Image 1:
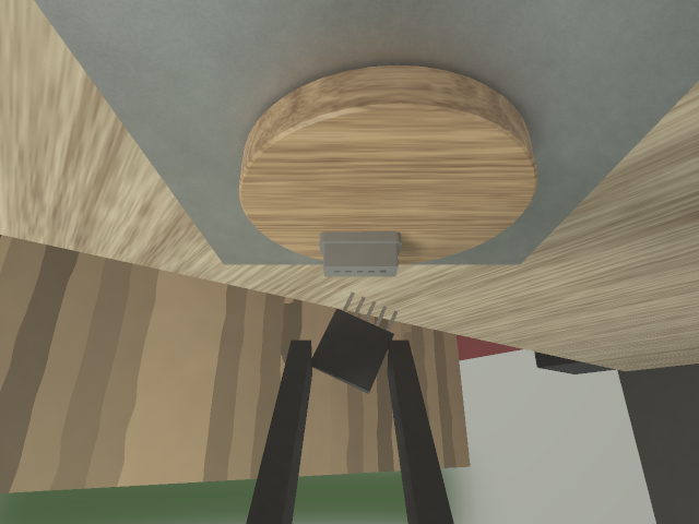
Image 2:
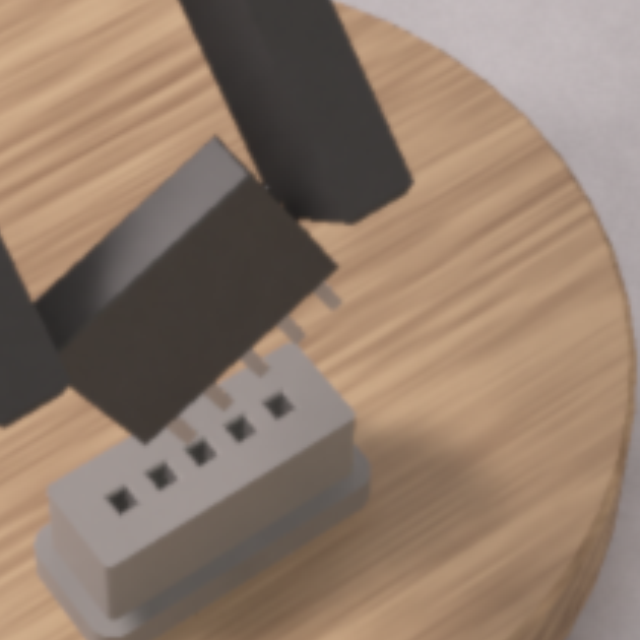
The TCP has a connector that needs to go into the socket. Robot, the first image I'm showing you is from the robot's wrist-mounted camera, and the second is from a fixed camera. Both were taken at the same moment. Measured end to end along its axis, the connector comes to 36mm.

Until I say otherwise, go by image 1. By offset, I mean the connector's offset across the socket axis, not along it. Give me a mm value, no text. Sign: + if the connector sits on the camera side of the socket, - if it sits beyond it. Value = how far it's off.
-3
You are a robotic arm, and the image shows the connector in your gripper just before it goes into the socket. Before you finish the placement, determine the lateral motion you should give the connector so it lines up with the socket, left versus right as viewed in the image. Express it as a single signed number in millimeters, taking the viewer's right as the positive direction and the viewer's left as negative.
-6 mm
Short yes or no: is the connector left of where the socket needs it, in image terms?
No
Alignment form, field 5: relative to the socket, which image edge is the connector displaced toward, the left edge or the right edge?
Right edge
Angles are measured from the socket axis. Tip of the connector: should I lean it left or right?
Left.
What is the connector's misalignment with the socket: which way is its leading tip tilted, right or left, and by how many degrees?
Right, 25 degrees
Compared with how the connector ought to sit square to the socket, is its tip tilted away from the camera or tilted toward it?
Away from the camera
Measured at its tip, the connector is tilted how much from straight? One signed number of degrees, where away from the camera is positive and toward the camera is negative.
+2°
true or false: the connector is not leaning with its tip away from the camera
false
